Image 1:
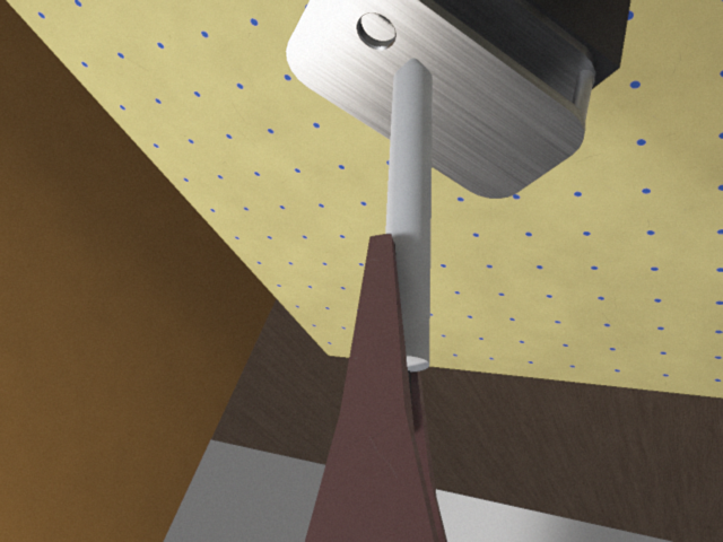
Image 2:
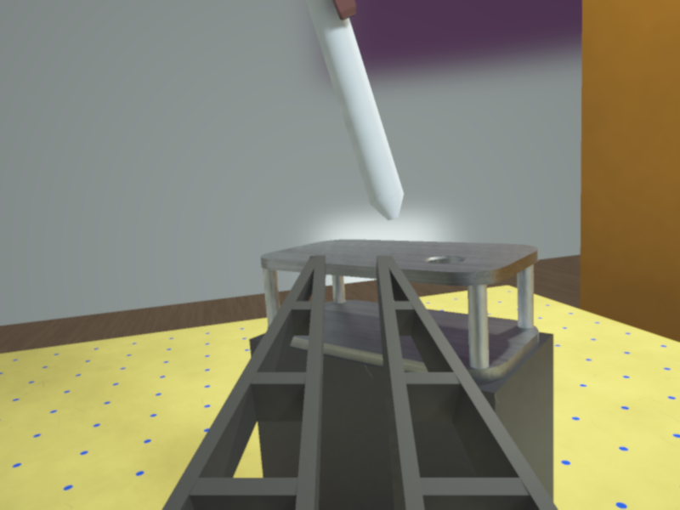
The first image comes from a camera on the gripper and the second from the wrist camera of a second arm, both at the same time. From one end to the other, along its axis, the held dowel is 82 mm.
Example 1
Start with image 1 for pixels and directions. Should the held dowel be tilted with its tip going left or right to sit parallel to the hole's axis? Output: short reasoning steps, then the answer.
Tip at x=413, y=62
50 mm back along its center line: x=408, y=226
If it were straight, that would be at x=351, y=207
The difference has a component of 60.3 px right
At about 4.49 px/mm, that's 60.3 / 4.49 = 13.4 mm
Its back end leans asin(13.4 / 50) = 16° that way, so its tip points left
So: right
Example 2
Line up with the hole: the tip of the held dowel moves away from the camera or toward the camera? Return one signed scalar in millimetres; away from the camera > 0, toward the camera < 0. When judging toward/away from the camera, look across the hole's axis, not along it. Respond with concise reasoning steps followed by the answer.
Image 1: tip at x=413, y=62, hole at x=376, y=31
Image 2: tip at x=393, y=219, hole at x=445, y=259
Let g be the gap along the axis, d the offset away from image 1's camera, and s the offset to the right in image 1
s ≈ 12.6 mm
In image 1 it looks 2.0 mm out along the axis: 0.64 g + 0.77 d - 0.04 s = 2.0
In image 2 it looks 12.2 mm out along the axis: 0.98 g + 0.17 d + 0.05 s = 12.2
Solving: g = 13.1 mm, d = -7.7 mm
So: 7.7
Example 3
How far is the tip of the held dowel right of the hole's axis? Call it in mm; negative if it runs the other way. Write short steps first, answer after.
Tip at x=413, y=62, hole at x=376, y=31
Gap along the axis ≈ 13.0 mm
Pushed straight in, it lands at x=426, y=32
Its miss has a component of 46.1 px right
Scale that way ≈ 3.65 px/mm
Offset = 46.1 / 3.65 = 12.6 mm
So: 12.6
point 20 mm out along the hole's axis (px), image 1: x=352, y=78
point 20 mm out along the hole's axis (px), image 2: x=442, y=191
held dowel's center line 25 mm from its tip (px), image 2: x=367, y=136
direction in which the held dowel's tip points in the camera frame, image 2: [0.30, 0.95, 0.02]
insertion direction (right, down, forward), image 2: [0.07, 0.99, 0.16]
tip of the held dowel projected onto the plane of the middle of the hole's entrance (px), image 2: x=395, y=263
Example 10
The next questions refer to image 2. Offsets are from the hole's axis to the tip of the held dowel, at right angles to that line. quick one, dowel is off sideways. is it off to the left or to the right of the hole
to the left
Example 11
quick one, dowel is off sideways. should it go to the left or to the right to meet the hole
to the right
